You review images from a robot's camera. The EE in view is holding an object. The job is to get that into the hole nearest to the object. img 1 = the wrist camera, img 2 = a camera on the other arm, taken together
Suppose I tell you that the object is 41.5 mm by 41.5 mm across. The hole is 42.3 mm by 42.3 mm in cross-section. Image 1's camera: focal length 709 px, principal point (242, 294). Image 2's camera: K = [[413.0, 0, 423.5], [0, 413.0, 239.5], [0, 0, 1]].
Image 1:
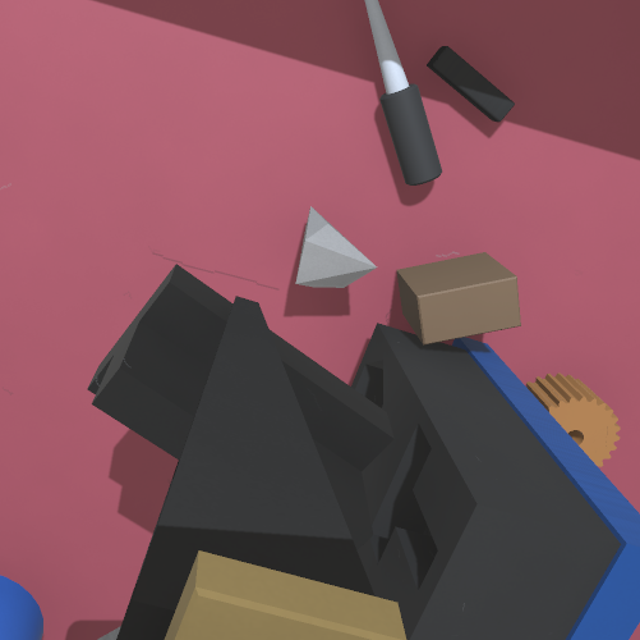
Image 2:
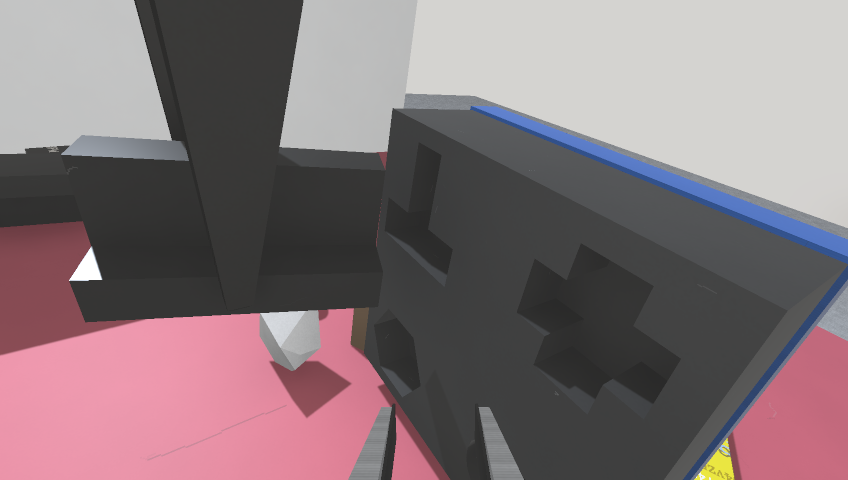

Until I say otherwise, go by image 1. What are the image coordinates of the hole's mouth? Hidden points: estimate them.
(408, 520)
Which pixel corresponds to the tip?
(349, 499)
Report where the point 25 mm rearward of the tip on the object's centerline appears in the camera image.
(281, 453)
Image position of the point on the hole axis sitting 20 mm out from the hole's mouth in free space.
(343, 503)
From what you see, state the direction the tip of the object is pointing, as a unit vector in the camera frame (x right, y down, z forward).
[0.80, 0.57, 0.20]
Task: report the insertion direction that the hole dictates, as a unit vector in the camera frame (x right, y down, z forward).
[0.95, 0.29, 0.11]
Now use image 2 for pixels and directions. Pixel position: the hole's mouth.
(420, 206)
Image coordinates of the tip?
(374, 218)
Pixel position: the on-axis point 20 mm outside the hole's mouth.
(370, 212)
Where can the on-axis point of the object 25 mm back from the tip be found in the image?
(296, 217)
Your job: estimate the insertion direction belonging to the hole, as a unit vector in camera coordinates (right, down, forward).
[0.82, -0.16, 0.55]
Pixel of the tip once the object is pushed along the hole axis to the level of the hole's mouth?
(418, 212)
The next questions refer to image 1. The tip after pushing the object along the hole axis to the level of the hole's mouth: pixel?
(406, 514)
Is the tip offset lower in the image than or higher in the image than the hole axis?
Higher
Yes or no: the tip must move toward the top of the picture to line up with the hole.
No
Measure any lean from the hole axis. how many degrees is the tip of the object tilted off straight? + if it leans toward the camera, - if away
-10°
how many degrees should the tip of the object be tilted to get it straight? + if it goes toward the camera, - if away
+10°
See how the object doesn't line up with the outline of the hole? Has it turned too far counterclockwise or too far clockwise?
clockwise
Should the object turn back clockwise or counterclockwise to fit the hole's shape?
counterclockwise
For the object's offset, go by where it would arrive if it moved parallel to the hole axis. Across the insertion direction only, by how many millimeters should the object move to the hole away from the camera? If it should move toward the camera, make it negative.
-2.0 mm
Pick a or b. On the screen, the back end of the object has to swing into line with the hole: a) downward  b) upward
a
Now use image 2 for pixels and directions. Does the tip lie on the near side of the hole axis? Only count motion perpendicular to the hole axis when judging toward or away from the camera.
No
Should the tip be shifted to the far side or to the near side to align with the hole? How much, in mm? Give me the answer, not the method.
1.5 mm to the near side
